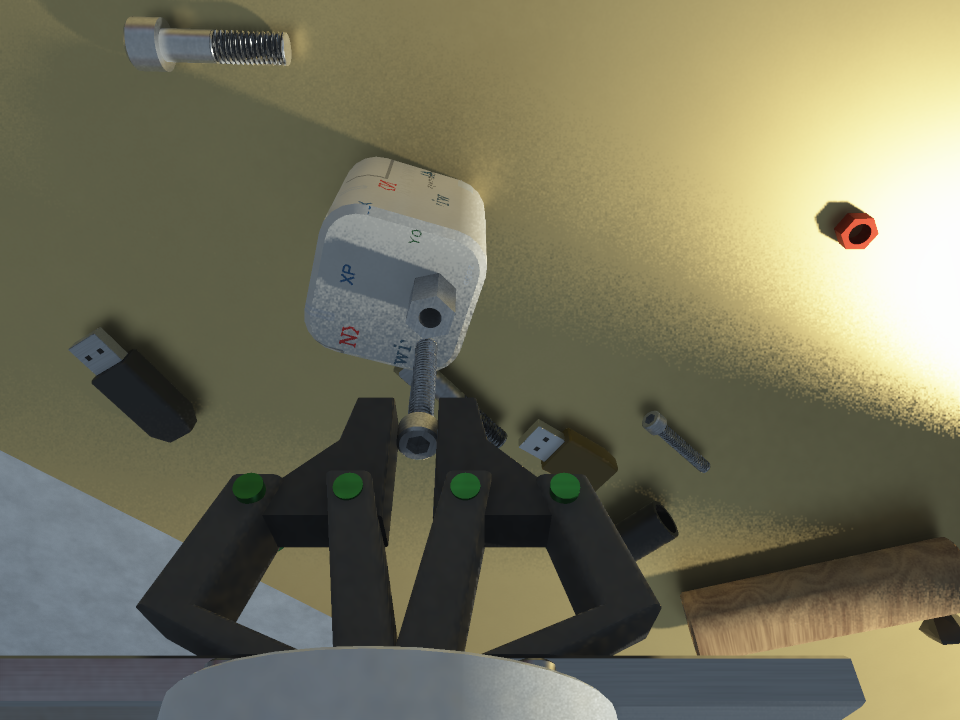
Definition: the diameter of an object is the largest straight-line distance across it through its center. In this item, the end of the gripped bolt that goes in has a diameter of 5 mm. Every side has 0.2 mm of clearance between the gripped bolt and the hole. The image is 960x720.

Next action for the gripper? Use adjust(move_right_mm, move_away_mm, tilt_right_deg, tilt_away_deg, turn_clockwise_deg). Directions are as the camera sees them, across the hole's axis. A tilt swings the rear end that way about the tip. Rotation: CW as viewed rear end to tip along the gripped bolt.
adjust(0.0, -0.1, -1, 0, 0)
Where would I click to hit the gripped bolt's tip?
(426, 346)
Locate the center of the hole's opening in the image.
(430, 318)
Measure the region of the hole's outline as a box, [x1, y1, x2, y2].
[418, 307, 441, 328]
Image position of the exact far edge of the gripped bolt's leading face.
(425, 355)
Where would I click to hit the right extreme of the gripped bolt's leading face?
(437, 347)
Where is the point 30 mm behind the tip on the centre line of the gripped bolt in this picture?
(419, 433)
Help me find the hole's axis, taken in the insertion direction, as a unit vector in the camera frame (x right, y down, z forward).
[-0.01, -0.54, 0.84]
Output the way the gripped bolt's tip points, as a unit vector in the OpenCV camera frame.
[-0.02, -0.54, 0.84]
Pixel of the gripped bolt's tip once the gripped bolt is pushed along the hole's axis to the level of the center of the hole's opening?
(429, 318)
